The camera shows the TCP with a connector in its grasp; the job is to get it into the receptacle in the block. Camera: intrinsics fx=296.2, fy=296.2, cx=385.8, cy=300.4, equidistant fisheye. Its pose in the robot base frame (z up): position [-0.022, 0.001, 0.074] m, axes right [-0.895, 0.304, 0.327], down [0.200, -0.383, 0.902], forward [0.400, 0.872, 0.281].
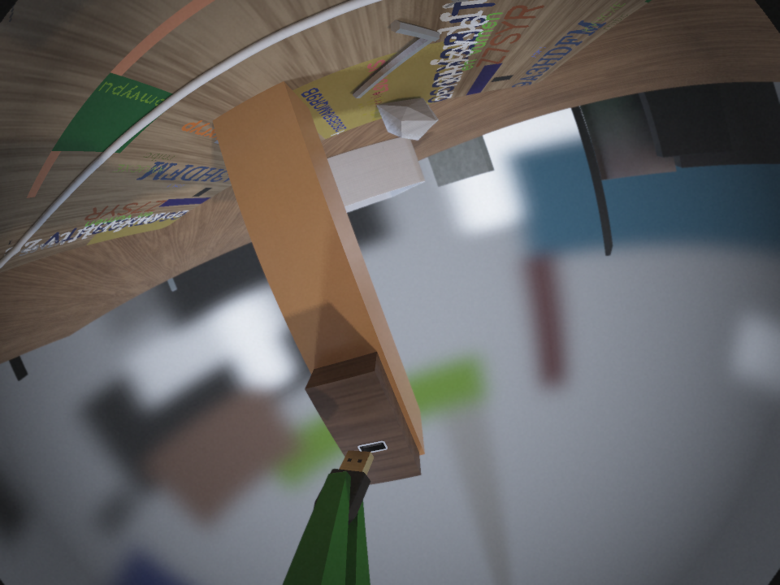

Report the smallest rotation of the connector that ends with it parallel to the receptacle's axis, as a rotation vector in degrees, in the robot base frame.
[3, -1, -18]
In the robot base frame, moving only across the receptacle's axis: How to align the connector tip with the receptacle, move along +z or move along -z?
+z
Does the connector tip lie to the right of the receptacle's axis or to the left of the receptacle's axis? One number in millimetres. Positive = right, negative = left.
-5.1
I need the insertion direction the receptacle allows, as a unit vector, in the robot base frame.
[0.30, 0.95, 0.00]
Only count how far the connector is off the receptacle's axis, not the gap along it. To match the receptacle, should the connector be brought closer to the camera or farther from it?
Farther
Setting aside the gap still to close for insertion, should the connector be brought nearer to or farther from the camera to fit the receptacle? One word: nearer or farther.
farther
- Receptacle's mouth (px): (372, 447)
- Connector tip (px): (361, 453)
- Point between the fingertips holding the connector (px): (346, 480)
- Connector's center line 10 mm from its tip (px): (353, 471)
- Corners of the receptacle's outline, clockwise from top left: (359, 446), (382, 441), (386, 448), (362, 453)
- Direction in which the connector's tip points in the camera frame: [0.30, -0.44, 0.85]
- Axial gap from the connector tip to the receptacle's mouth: 11.7 mm
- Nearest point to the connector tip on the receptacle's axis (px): (371, 464)
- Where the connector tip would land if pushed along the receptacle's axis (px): (363, 436)
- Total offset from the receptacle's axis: 8.9 mm
